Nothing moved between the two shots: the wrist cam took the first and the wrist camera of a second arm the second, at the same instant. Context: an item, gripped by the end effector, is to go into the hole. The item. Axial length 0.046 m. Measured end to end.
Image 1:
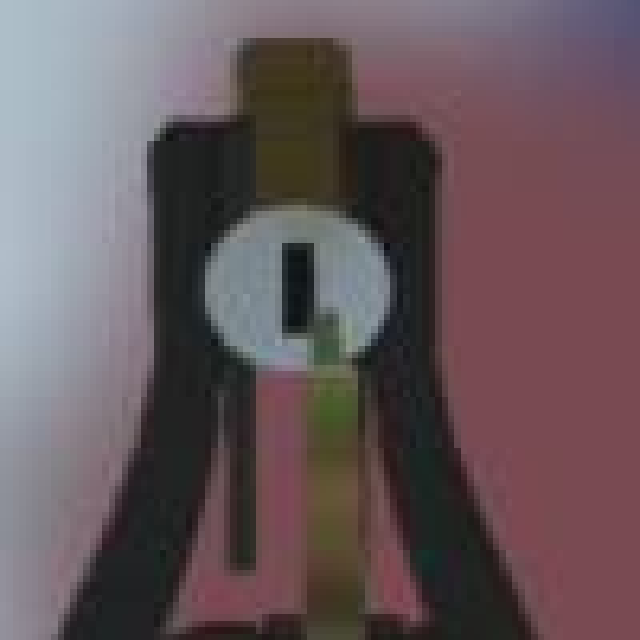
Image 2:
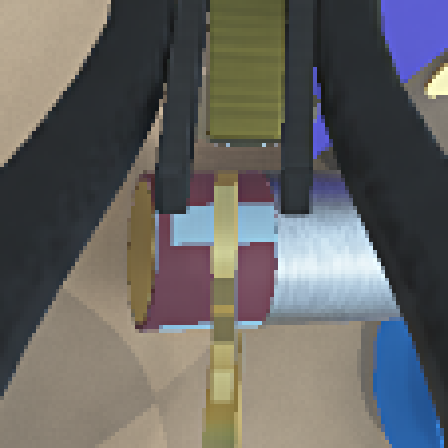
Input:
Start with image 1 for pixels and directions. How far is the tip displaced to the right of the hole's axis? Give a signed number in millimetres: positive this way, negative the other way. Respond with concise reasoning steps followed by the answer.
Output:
Tip at (324, 336), hole at (297, 289)
Gap along the axis ≈ 7.9 mm
Pushed straight in, it lands at (321, 288)
Its miss has a component of 24.1 px to the right
Scale that way ≈ 14.5 px/mm
Offset = 24.1 / 14.5 = 1.7 mm
Final answer: 1.7

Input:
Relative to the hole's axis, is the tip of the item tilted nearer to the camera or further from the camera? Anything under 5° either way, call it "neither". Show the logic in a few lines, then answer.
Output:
If it were straight, the item would be seen about 25° from end-on
It's seen about 25° from end-on
Its tail end leans 25 - 25 = 0°
Final answer: neither
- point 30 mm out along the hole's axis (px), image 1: (303, 494)
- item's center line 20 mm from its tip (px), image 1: (328, 476)
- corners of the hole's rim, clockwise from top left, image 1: (280, 242), (315, 242), (315, 336), (280, 336)
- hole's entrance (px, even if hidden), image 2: (247, 105)
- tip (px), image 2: (226, 179)
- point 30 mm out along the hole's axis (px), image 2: (239, 375)
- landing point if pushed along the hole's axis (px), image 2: (228, 104)
